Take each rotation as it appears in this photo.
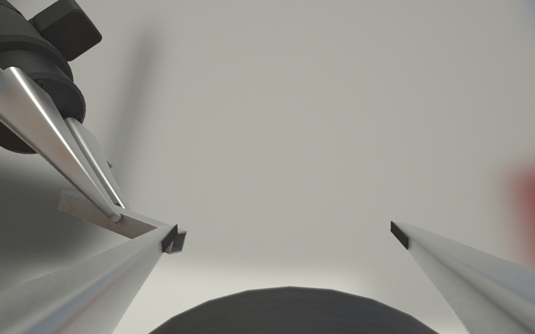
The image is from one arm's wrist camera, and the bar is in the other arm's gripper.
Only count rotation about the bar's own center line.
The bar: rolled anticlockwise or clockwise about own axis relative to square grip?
anticlockwise
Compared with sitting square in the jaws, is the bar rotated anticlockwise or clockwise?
anticlockwise
